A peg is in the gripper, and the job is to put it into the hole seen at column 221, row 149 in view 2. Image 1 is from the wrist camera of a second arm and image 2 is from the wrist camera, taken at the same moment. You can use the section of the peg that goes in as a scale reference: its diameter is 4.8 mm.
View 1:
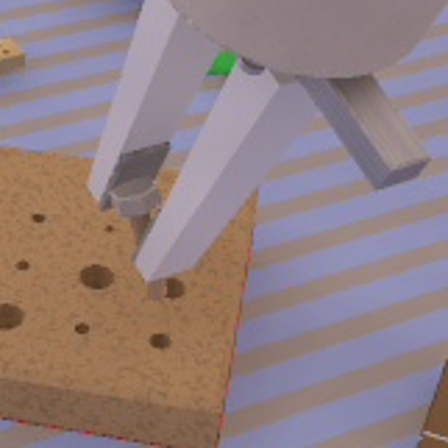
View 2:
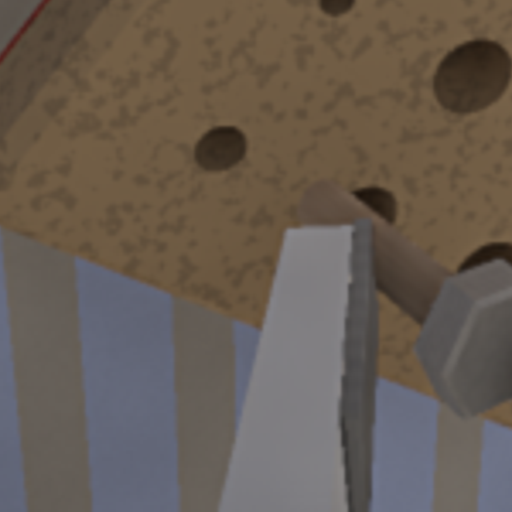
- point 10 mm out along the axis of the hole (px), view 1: (163, 309)
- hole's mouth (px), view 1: (159, 341)
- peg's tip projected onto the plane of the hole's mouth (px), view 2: (303, 163)
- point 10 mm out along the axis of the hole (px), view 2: (237, 217)
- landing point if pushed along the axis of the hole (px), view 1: (155, 314)
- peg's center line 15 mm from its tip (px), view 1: (145, 239)
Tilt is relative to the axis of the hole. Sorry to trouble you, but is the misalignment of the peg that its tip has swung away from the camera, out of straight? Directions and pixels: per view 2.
Yes
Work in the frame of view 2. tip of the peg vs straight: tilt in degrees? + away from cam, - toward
+3.8°
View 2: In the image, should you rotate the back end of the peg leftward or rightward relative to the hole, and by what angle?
Leftward, 20.5°
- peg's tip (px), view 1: (158, 296)
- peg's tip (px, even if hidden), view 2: (315, 200)
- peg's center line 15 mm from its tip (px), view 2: (406, 274)
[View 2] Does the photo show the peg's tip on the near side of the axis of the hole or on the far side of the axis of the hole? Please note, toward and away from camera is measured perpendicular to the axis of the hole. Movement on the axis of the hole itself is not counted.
far side
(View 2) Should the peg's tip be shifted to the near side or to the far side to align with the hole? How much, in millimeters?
5.2 mm to the near side
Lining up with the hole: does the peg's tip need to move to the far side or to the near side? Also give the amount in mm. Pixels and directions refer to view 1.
8.7 mm to the near side
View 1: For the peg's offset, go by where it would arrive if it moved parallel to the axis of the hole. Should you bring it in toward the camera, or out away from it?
In toward the camera
